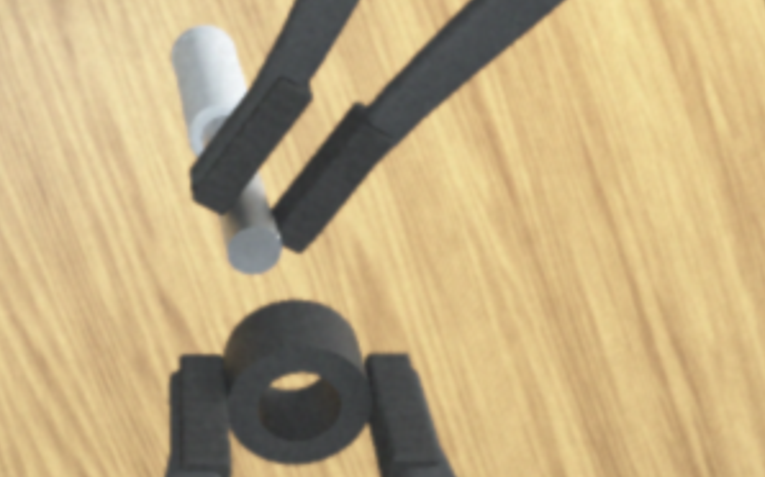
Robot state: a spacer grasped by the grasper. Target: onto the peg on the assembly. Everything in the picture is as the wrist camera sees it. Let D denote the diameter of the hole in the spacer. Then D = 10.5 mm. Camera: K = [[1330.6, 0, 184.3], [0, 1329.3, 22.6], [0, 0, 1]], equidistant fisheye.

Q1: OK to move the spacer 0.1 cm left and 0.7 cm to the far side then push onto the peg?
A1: Not yet. That move goes the wrong way. Tilt the spacer's back end 3° right and 3° to the far side, pivoting on its leading end. Shift the spacer 0.1 cm left and 0.7 cm to the near side. Then slide it straight on.
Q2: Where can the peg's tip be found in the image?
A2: (254, 251)
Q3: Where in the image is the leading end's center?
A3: (291, 356)
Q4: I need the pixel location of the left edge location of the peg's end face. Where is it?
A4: (227, 258)
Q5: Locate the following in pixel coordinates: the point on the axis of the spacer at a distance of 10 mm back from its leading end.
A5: (298, 398)
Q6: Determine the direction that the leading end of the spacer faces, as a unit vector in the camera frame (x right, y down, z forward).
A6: [-0.01, -0.32, 0.95]
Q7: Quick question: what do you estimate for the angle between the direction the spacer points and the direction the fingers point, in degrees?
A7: 0°
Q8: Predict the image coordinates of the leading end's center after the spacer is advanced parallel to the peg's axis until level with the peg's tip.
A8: (273, 289)
